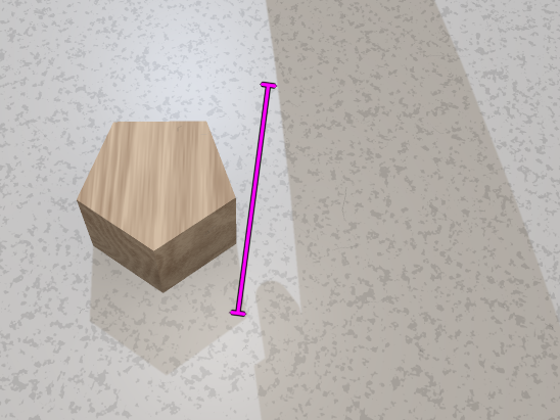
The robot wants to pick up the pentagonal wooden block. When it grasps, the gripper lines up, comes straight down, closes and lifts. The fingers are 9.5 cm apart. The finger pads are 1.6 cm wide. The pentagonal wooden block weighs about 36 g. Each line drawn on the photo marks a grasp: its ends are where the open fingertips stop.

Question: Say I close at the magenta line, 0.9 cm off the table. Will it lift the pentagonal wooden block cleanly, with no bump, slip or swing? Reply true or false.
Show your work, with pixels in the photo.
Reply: Open fingertips: (237, 313) and (268, 85)
Way in: clear.
The fingers overlap it by 2.5 cm from their tips.
They only catch its edge, so the first finger pushes it aside.
Answer: false
